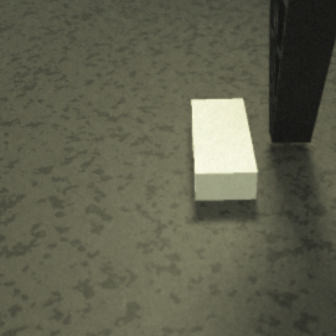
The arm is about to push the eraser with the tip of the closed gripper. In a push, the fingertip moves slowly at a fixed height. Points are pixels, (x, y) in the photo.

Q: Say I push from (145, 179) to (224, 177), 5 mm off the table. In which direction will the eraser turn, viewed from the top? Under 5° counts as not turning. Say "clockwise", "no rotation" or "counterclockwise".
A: counterclockwise
